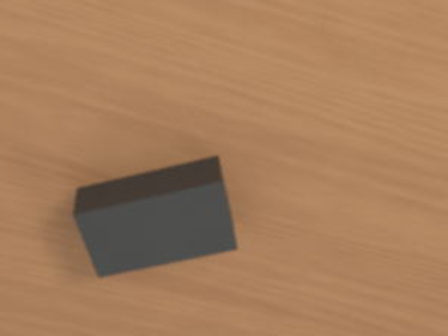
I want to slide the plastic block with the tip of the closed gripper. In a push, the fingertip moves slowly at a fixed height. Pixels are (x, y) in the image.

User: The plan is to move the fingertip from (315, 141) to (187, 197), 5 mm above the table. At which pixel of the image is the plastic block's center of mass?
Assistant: (156, 218)

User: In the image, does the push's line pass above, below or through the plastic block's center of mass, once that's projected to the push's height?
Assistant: Through it

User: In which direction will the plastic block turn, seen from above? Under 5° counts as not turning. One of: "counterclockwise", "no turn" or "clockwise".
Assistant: no turn
